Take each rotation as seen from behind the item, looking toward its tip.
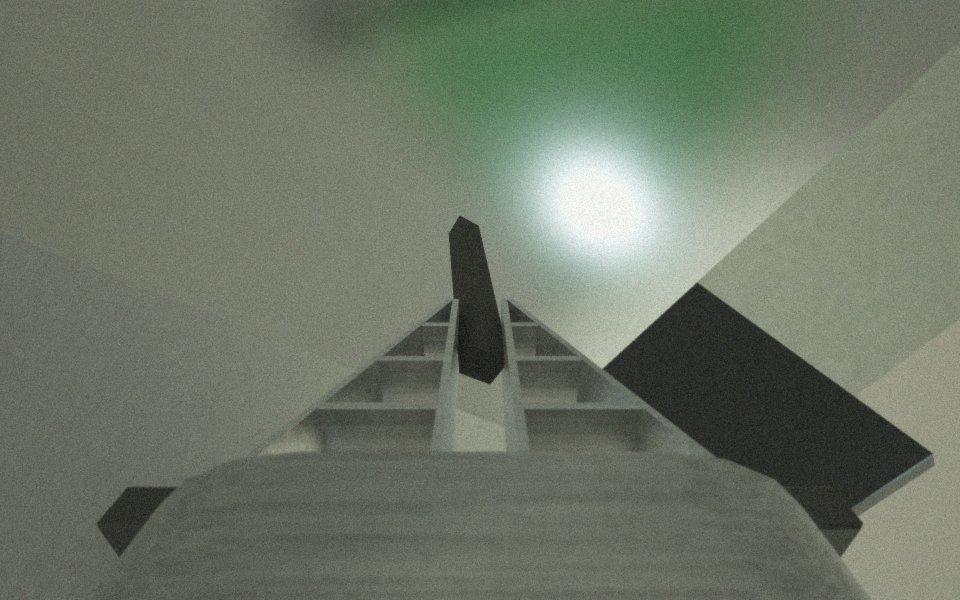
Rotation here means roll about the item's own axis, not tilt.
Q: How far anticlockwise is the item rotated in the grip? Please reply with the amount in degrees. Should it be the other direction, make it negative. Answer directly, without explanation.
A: -32

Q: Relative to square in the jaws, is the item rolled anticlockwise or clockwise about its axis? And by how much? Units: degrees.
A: 32° clockwise

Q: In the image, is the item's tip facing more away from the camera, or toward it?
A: away
